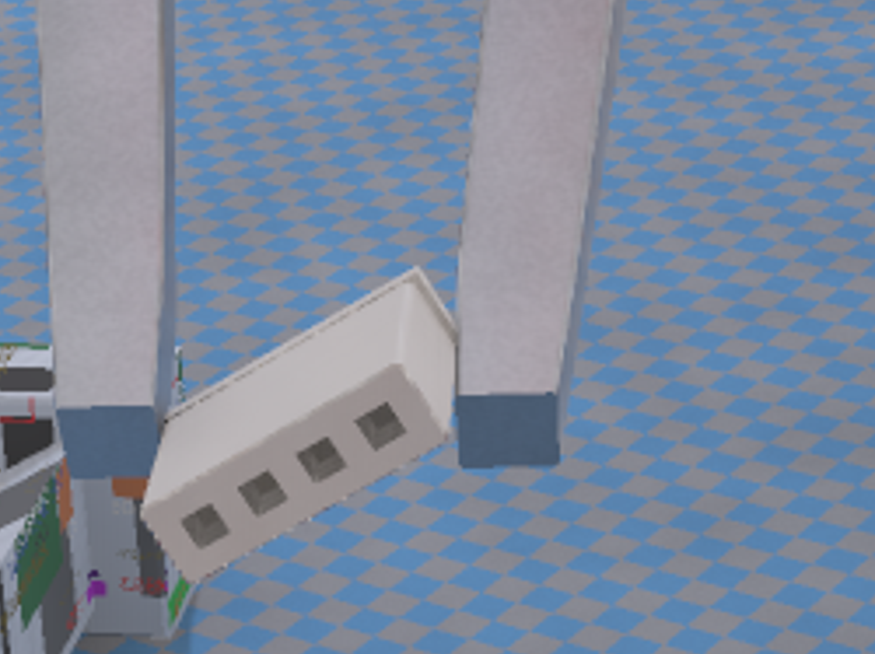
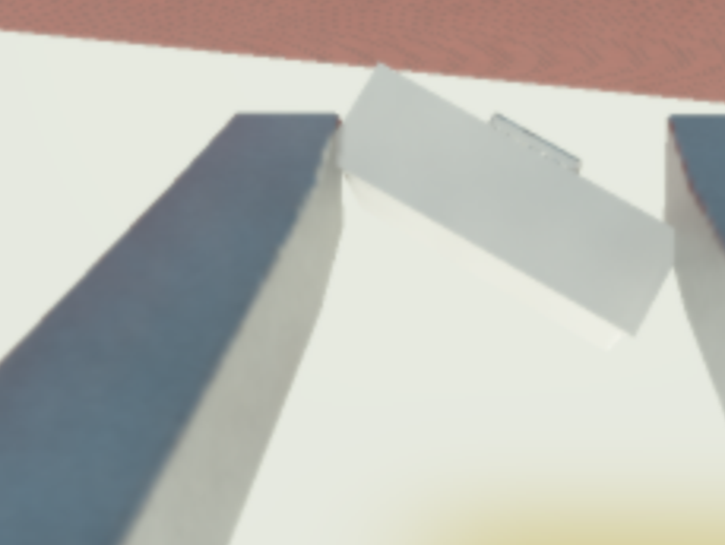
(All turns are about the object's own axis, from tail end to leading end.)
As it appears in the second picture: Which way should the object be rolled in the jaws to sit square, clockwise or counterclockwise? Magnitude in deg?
30° counterclockwise
